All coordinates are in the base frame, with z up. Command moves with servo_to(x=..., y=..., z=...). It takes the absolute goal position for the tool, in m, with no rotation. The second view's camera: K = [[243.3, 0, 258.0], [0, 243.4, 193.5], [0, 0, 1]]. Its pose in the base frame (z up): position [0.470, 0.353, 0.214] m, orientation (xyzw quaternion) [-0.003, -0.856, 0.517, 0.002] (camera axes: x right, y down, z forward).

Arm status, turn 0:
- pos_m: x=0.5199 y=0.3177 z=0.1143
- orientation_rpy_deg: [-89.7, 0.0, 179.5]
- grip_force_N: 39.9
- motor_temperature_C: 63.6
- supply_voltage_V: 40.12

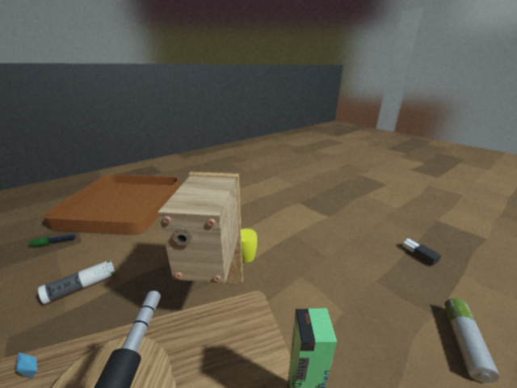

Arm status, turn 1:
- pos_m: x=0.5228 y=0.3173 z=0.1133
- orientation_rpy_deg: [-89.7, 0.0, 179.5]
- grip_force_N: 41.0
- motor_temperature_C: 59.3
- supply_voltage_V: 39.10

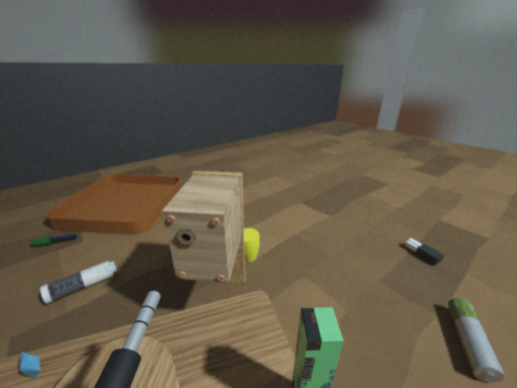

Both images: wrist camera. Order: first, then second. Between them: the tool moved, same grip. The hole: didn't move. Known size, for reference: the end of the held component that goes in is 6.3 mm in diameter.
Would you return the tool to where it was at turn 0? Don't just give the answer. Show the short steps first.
Now at x=0.5228 y=0.3173 z=0.1133
Move by x=-0.0029 y=0.0004 z=0.0010
x: 0.5228 - 0.0029 = 0.5199
y: 0.3173 + 0.0004 = 0.3177
z: 0.1133 + 0.0010 = 0.1143
Answer: servo_to(x=0.5199, y=0.3177, z=0.1143)

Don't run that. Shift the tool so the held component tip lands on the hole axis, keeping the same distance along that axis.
servo_to(x=0.5249, y=0.3171, z=0.1115)
